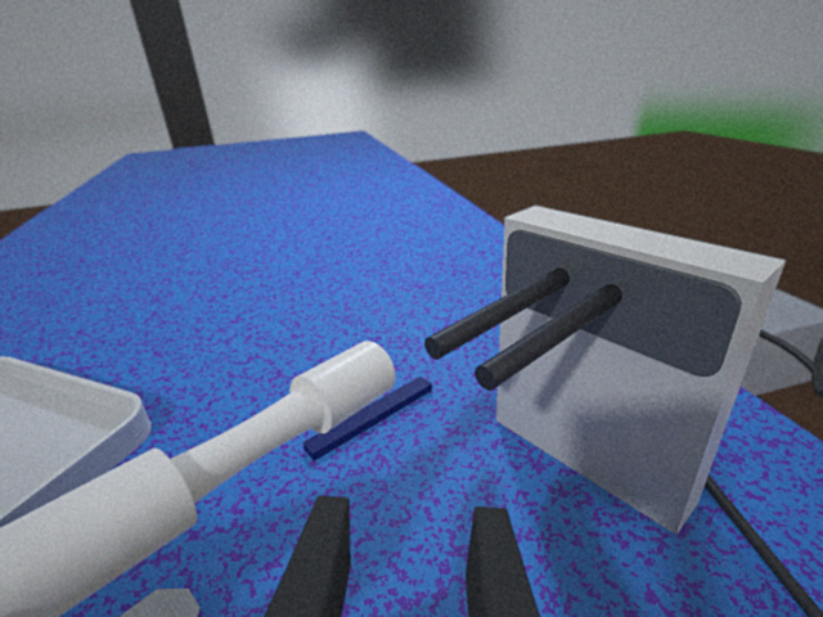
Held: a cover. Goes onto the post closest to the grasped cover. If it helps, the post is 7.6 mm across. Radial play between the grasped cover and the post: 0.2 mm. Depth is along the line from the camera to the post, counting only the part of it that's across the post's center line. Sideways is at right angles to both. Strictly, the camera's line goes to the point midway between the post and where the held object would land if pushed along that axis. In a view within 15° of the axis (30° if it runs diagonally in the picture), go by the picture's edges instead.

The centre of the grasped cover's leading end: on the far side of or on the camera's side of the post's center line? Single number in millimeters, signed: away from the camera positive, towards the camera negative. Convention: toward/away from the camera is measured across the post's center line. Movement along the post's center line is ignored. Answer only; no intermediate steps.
3.9

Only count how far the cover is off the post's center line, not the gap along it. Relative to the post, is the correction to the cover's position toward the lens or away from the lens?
Toward the lens

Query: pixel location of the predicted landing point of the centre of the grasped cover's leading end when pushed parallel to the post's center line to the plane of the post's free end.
[420, 342]

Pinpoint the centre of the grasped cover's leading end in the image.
[375, 366]

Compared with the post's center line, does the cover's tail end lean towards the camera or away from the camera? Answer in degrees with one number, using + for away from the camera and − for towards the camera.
-11

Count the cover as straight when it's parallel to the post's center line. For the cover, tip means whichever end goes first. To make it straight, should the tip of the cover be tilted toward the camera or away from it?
The tip should be tilted 11° toward the camera.

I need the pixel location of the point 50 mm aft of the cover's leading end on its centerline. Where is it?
[214, 462]

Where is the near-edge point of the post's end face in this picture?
[438, 345]

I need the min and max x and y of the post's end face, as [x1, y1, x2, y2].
[424, 337, 441, 359]

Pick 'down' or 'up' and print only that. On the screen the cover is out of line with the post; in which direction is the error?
up

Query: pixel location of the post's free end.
[432, 348]
